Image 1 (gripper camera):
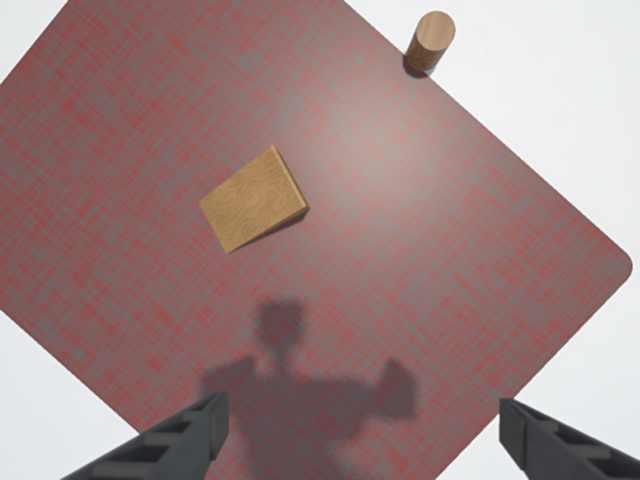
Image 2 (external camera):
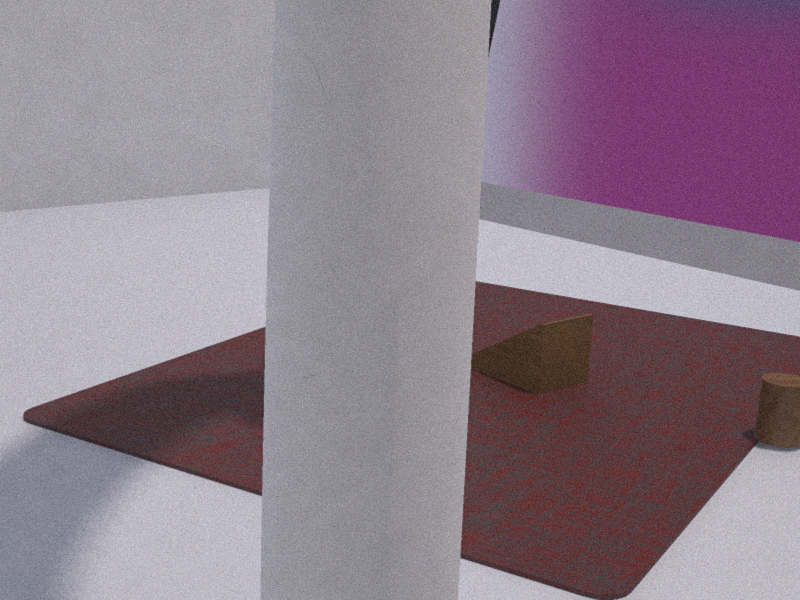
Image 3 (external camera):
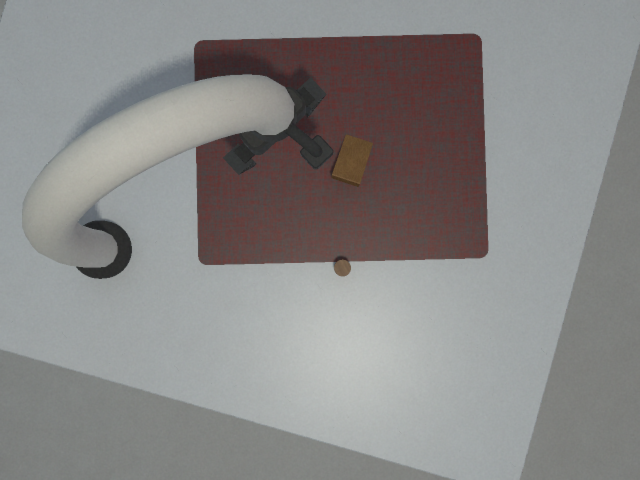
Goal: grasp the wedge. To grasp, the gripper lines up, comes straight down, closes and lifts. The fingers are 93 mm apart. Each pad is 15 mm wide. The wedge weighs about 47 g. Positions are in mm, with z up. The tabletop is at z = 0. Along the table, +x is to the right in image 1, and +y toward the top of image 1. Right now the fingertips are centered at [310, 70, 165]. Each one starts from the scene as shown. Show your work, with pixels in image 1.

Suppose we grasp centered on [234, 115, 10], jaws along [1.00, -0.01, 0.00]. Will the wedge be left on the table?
Open fingertips: [182, 251] and [307, 253]
Their height above the table: 10 mm
Way in: clear.
The fingers overlap it by 3 mm from their tips.
They meet a corner or a slope.
That's too steep for friction to hold.
Answer: Yes.

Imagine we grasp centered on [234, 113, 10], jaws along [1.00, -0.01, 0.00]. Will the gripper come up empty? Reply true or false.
Open fingertips: [182, 253] and [308, 254]
Their height above the table: 10 mm
Way in: clear.
The fingers overlap it by 2 mm from their tips.
They meet a corner or a slope.
That's too steep for friction to hold.
Answer: true

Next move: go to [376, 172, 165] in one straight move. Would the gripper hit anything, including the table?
Path of the gripper's tip: [362, 415] to [562, 115]
Height above the table: 165 mm to 165 mm
Nothing is in the way.
Answer: No
